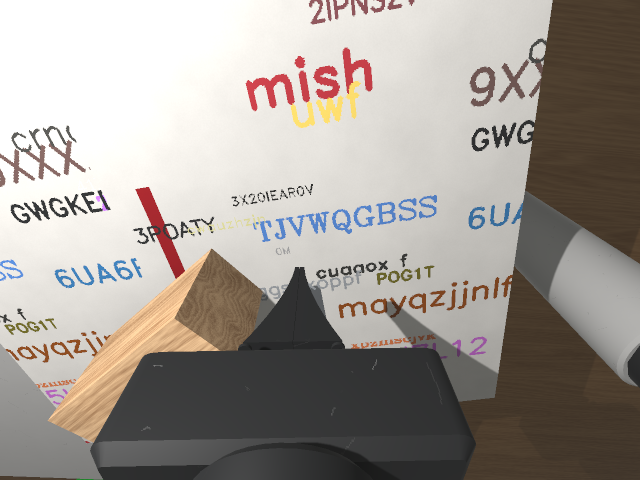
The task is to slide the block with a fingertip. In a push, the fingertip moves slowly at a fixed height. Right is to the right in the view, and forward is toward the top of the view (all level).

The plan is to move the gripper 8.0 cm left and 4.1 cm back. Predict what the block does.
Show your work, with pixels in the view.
The push goes from (300, 273) to (172, 330).
In the view, it goes mostly left.
The center of mass is at (164, 350). Projected to the push's height, it's at (150, 378).
The push's line passes above the center of mass.
Pushing left, above the center of mass, turns it counterclockwise.
Answer: It slides, and turns counterclockwise by about 5° (seen from above).
